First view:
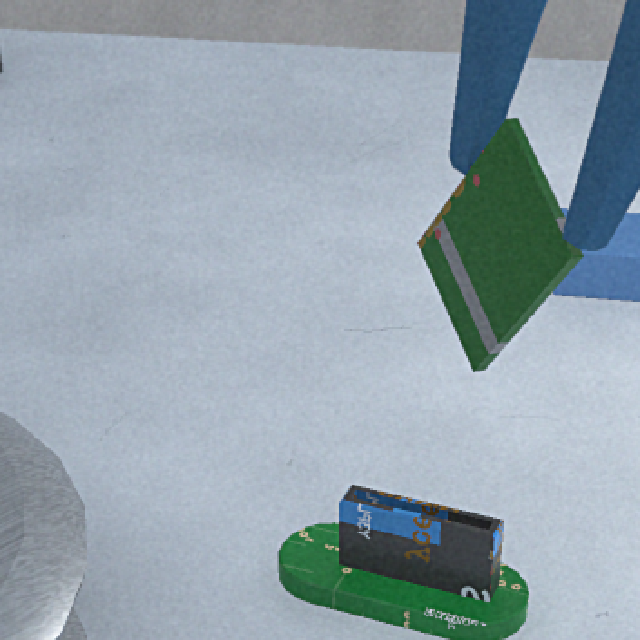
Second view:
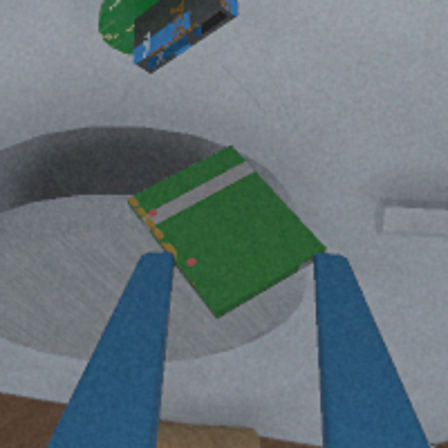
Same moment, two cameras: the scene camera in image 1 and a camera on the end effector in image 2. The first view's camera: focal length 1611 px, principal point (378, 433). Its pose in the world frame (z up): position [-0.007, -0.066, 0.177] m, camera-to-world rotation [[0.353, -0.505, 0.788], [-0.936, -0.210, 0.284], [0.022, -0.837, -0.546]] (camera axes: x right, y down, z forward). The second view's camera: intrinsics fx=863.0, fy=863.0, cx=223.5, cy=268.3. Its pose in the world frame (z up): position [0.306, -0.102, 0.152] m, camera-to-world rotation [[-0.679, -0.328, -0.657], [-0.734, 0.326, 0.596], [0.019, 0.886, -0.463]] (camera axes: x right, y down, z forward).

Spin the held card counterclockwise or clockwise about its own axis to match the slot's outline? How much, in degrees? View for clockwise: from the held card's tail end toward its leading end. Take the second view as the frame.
41° counterclockwise
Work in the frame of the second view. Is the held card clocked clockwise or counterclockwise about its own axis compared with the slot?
clockwise
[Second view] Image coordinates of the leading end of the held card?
(180, 174)
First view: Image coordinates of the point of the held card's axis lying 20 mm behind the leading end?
(506, 233)
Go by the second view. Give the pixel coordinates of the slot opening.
(184, 41)
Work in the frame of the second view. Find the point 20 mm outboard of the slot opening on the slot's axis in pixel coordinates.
(183, 113)
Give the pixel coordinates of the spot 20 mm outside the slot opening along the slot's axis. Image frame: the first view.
(425, 409)
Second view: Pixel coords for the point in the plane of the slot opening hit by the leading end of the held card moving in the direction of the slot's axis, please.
(181, 29)
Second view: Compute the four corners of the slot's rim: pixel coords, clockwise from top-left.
(142, 64), (220, 10), (228, 16), (150, 69)
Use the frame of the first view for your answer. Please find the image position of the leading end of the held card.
(449, 306)
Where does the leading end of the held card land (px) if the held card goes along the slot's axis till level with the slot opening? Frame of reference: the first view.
(439, 502)
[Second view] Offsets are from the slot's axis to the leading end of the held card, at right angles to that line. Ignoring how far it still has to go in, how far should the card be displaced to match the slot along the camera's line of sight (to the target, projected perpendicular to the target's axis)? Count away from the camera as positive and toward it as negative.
+4 mm
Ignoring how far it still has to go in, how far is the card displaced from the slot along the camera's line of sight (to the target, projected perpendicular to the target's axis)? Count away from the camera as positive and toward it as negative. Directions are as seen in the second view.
-4 mm
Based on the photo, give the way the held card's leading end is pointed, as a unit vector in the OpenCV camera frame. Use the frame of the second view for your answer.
[-0.54, -0.67, 0.51]
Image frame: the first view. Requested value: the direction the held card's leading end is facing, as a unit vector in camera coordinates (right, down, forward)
[-0.38, 0.47, 0.79]
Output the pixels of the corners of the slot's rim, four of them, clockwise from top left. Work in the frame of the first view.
(356, 489), (493, 521), (488, 530), (351, 497)
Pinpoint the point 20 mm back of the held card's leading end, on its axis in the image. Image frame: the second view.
(235, 240)
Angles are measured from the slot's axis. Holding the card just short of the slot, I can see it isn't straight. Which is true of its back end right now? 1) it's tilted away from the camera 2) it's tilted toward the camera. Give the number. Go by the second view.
2
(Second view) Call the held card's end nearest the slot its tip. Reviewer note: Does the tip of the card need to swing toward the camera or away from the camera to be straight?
The tip needs to swing 11° toward the camera.
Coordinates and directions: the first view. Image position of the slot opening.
(421, 509)
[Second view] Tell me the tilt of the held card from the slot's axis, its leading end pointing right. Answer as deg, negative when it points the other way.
-31
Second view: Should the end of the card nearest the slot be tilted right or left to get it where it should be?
right
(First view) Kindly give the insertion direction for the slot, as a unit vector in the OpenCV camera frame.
[-0.02, 0.84, 0.55]
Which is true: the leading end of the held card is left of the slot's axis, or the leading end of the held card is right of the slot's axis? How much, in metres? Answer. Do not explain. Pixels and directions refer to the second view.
0.001 m left
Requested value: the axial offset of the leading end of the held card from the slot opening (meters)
0.038
